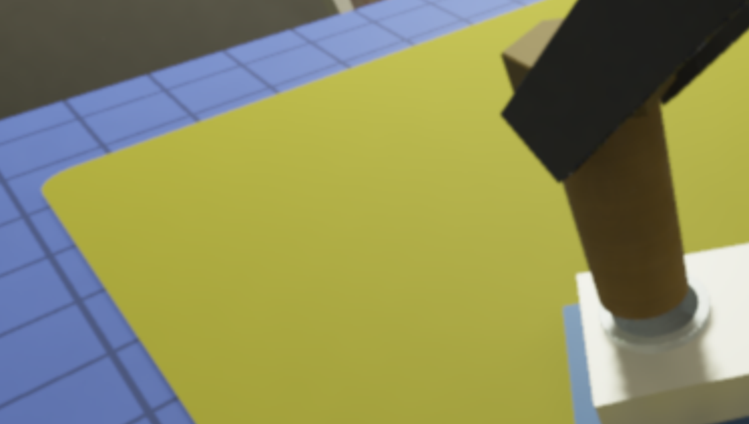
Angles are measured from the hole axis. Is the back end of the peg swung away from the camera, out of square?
Yes
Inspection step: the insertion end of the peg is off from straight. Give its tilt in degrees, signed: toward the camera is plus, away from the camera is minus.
2.4°
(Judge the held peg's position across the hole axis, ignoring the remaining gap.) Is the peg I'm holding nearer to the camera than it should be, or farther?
It's nearer than it should be.
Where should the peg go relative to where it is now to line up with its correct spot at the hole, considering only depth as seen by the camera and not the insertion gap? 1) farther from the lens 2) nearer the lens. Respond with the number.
1
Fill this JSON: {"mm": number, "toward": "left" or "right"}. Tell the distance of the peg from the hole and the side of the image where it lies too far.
{"mm": 2.5, "toward": "left"}
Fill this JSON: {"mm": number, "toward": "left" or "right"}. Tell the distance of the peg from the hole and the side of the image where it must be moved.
{"mm": 2.5, "toward": "right"}
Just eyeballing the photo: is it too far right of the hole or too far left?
It's too far left.
